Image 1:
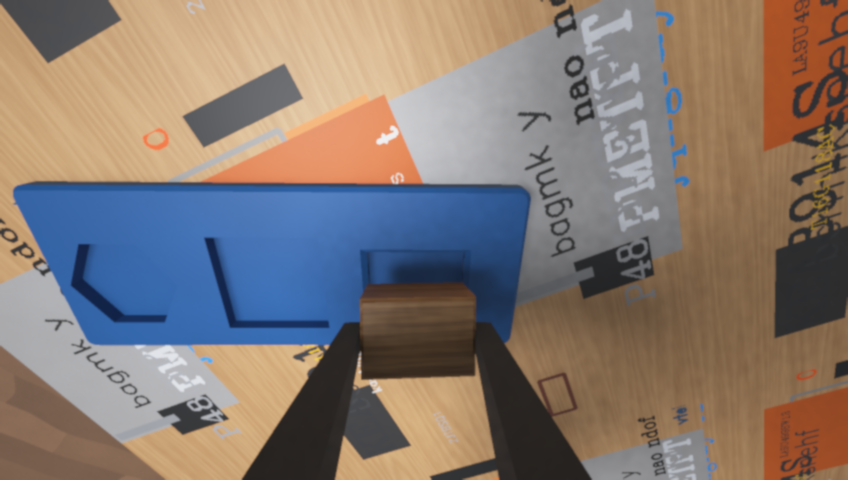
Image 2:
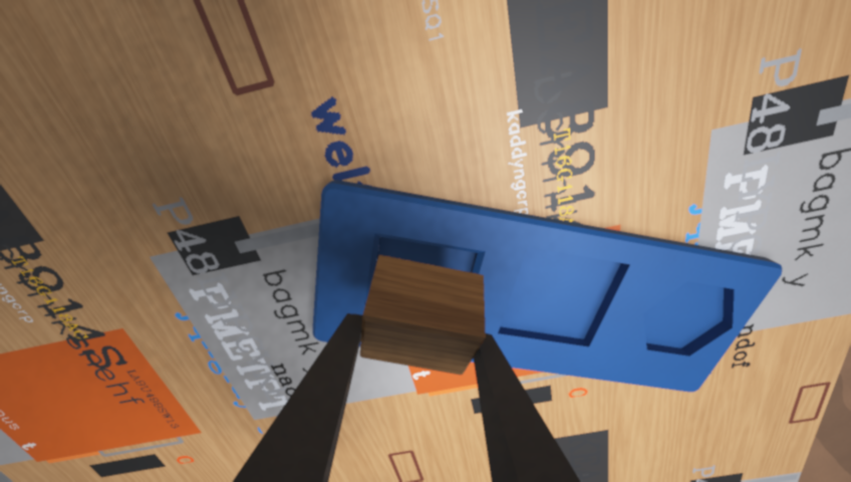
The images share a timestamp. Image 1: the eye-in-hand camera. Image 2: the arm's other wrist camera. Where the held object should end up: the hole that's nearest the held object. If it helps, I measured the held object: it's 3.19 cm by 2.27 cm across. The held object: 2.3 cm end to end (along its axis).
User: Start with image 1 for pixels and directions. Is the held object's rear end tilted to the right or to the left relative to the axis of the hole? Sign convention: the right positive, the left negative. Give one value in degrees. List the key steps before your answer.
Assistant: Leading end at (415, 315)
20 mm back along its center line: (418, 335)
If it were straight, that would be at (414, 358)
The difference has a component of 3.1 px to the right
At about 3.53 px/mm, that's 3.1 / 3.53 = 0.9 mm
Its rear end leans asin(0.9 / 20) = 3° that way, so its leading end points to the left
So: 3

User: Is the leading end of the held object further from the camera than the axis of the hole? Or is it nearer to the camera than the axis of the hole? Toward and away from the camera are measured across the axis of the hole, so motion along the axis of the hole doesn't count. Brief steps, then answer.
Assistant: Image 1: leading end at (415, 315), hole at (415, 286)
Image 2: leading end at (425, 285), hole at (422, 278)
Let g be the gap along the axis, d the offset away from image 1's camera, and s the offset to the right in image 1
s ≈ 0.1 mm
In image 1 it looks 10.0 mm out along the axis: 0.53 g + 0.85 d = 10.0
In image 2 it looks 2.1 mm out along the axis: 0.51 g - 0.84 d - 0.18 s = 2.1
Solving: g = 11.6 mm, d = 4.5 mm
So: further

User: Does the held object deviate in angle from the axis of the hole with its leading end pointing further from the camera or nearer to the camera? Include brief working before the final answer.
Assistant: If it were straight, the held object would be seen about 37° from end-on
It's seen about 16° from end-on
Its rear end leans 37 - 16 = 21° nearer to the camera, so its leading end points further from the camera
So: further
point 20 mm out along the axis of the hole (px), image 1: (415, 320)
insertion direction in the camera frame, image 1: [-0.01, -0.41, 0.91]
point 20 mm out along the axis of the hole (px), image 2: (423, 312)
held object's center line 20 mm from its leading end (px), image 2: (418, 341)
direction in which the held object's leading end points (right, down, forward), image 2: [0.10, -0.70, 0.71]
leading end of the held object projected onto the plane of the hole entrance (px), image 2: (425, 268)
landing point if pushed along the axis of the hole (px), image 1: (415, 296)
